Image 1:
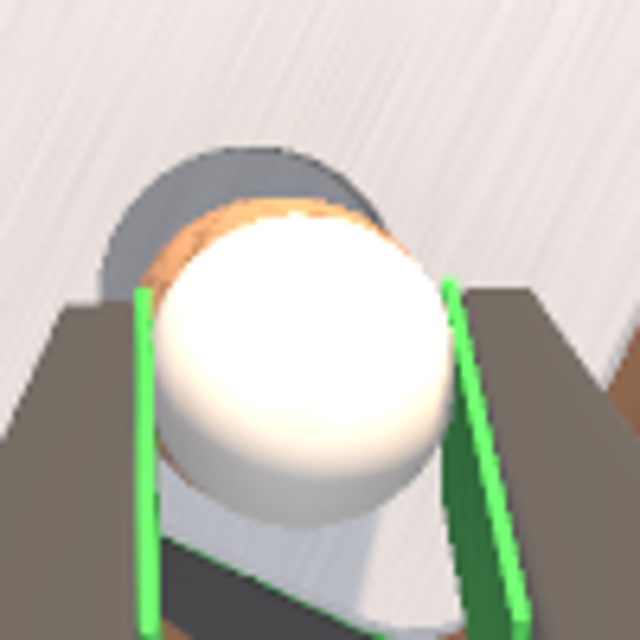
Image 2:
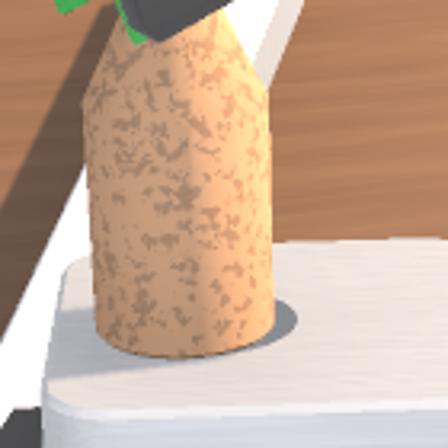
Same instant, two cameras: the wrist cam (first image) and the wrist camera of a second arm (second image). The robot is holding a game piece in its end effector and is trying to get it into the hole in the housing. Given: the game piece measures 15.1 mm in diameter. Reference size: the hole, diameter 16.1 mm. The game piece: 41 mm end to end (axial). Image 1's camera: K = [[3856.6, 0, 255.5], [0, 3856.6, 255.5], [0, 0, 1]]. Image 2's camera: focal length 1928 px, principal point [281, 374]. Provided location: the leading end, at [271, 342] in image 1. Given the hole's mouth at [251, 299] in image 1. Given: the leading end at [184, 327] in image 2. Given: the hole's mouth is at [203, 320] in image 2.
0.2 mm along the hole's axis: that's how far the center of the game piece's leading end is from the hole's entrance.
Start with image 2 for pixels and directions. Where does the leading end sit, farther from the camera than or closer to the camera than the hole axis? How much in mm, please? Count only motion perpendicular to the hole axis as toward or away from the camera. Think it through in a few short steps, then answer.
Leading end at [184, 327], hole at [203, 320]
Gap along the axis ≈ 0.2 mm
Pushed straight in, it lands at [184, 329]
Its miss has a component of 8.1 px closer to the camera
Scale that way ≈ 4.24 px/mm
Offset = 8.1 / 4.24 = 1.9 mm
Answer: Closer, 1.9 mm
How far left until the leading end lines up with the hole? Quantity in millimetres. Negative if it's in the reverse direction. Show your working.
Leading end at [184, 327], hole at [203, 320]
Gap along the axis ≈ 0.2 mm
Pushed straight in, it lands at [184, 329]
Its miss has a component of 19.1 px left
Scale that way ≈ 11.74 px/mm
Offset = 19.1 / 11.74 = 1.6 mm
Answer: -1.6
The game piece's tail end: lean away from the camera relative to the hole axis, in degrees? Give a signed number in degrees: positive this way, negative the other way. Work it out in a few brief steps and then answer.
If it were straight, the game piece would be seen about 69° from end-on
It's seen about 69° from end-on
Its tail end leans 69 - 69 = 0°
Answer: 0
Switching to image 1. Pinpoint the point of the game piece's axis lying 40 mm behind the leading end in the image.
[308, 377]
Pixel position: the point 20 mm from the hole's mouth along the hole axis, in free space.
[265, 309]
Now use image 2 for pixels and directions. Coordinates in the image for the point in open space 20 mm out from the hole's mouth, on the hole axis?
[195, 92]
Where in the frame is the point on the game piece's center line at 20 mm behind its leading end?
[175, 97]
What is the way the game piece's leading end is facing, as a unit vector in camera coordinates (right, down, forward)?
[0.02, 0.92, 0.39]
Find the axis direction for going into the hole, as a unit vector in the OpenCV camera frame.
[0.02, 0.92, 0.39]
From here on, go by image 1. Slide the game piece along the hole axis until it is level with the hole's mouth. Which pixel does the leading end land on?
[271, 342]
